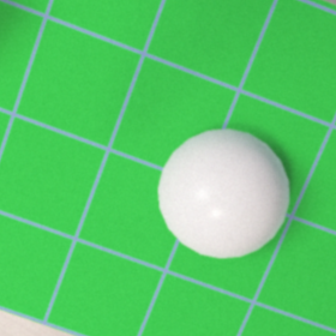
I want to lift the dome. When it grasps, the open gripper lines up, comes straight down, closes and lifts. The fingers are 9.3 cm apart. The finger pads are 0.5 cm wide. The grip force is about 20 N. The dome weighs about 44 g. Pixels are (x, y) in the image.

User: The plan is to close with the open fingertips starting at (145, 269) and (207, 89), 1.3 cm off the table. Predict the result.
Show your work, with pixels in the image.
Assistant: Way in: clear.
The fingers overlap it by 0.8 cm from their tips.
They only catch its edge, so the first finger pushes it aside.
Answer: A finger catches its edge, and pushes it aside.
